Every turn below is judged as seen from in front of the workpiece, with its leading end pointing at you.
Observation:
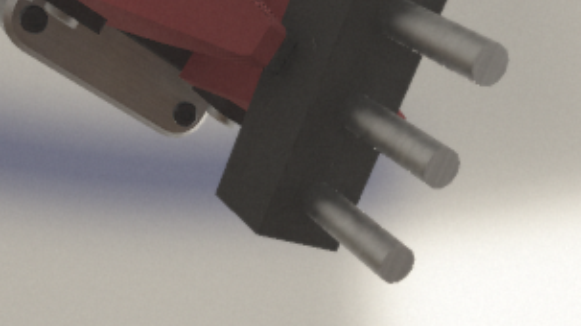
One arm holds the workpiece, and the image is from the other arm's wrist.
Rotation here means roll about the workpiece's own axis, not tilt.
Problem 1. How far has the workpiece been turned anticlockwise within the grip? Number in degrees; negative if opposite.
14
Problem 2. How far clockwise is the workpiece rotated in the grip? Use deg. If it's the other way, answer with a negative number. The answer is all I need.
-14
